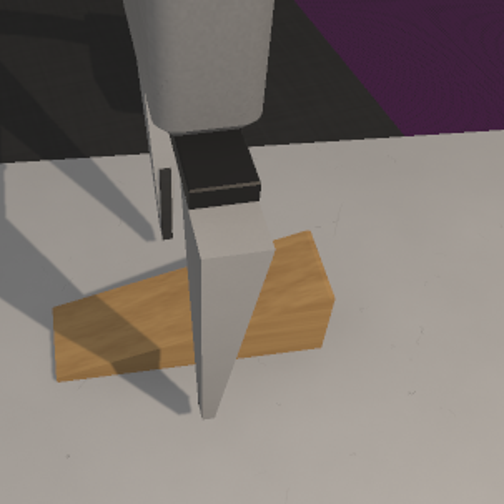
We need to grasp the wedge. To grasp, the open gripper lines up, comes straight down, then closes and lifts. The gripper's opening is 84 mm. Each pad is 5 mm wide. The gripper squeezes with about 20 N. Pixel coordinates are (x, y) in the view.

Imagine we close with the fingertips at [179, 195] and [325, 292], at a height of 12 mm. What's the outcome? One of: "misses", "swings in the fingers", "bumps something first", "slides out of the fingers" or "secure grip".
slides out of the fingers
